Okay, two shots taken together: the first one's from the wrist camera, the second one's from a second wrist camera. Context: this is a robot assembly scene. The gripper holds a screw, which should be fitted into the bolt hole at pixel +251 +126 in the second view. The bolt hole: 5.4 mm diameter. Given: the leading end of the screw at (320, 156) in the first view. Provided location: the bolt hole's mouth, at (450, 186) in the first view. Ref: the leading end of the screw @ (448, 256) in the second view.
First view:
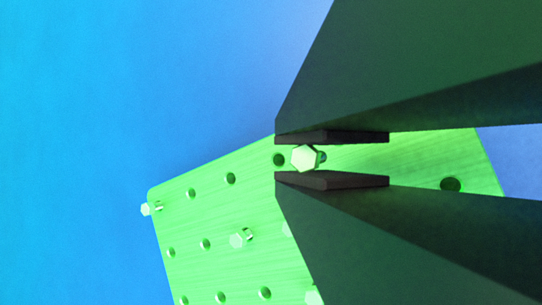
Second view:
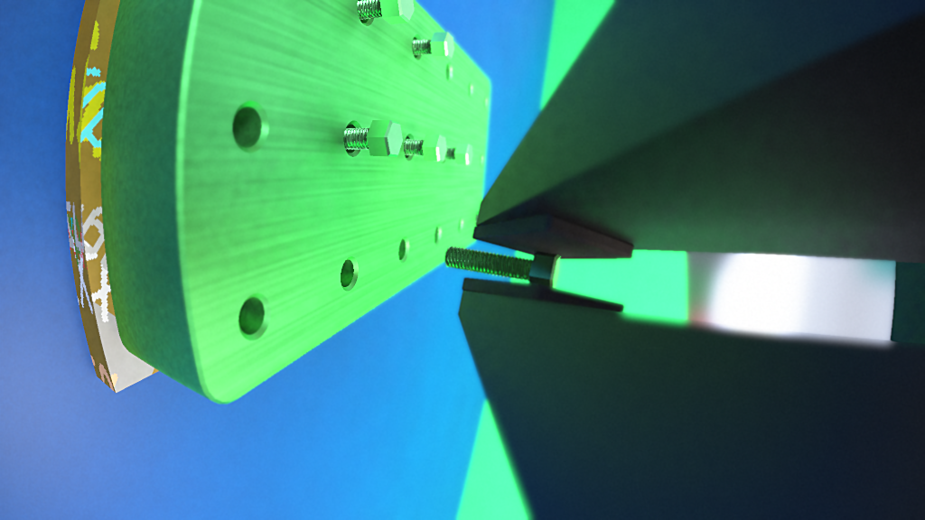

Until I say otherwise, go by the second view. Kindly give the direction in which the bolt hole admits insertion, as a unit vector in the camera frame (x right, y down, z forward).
[-0.96, -0.13, 0.25]

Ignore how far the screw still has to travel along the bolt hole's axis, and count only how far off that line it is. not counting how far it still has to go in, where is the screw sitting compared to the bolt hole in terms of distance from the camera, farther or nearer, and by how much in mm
farther, 30 mm

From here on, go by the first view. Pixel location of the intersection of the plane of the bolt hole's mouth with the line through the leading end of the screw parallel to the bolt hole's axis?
(337, 153)

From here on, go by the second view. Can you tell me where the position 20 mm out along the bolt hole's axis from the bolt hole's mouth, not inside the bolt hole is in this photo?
(389, 119)

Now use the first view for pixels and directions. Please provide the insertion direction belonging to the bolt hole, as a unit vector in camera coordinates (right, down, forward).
[0.49, -0.05, 0.87]

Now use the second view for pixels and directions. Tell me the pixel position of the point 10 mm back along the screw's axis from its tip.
(502, 265)

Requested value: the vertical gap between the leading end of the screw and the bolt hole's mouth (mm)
19

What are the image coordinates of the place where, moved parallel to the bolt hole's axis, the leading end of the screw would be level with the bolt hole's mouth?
(356, 244)

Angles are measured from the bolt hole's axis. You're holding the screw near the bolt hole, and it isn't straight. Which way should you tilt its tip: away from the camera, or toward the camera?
toward

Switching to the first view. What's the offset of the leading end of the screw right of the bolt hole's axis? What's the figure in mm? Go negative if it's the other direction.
-33
